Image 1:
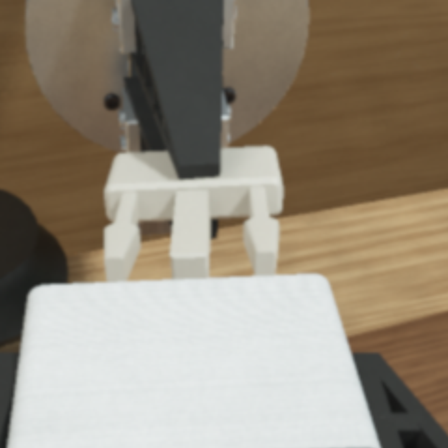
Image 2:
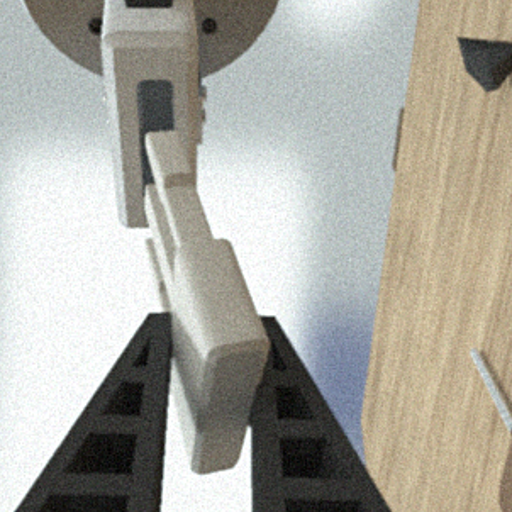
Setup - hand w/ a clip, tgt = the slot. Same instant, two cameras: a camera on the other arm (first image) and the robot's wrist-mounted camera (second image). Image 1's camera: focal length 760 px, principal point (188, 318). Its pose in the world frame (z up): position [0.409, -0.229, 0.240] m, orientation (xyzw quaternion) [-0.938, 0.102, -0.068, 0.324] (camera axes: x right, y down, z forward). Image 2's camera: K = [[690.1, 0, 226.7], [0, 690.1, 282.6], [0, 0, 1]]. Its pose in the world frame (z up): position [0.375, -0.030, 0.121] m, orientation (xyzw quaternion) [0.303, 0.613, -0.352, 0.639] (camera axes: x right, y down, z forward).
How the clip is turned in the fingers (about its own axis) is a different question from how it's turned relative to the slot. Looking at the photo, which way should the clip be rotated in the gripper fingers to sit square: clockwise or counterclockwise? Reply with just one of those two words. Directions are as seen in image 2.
counterclockwise

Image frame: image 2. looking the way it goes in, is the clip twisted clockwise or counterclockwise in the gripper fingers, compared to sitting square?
clockwise

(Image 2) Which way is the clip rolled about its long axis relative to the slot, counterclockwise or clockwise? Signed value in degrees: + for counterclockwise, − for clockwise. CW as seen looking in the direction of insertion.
-3

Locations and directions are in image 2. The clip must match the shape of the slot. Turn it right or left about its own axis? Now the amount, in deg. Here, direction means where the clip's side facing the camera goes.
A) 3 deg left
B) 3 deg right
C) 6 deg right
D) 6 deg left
A

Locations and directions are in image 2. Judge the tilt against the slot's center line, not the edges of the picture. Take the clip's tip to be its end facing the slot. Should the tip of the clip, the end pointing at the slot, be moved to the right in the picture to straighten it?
Yes

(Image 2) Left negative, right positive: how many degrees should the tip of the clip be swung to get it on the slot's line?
11°
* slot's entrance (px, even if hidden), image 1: (194, 316)
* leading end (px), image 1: (189, 269)
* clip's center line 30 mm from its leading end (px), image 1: (193, 199)
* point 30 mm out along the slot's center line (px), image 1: (183, 209)
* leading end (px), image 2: (159, 194)
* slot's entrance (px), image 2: (158, 157)
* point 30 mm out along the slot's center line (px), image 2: (160, 259)
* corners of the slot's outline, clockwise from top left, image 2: (135, 80), (174, 79), (177, 221), (144, 222)
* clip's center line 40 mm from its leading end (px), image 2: (211, 369)
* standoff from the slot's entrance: 12.1 mm
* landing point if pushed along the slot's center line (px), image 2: (158, 157)
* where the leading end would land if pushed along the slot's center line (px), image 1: (194, 316)
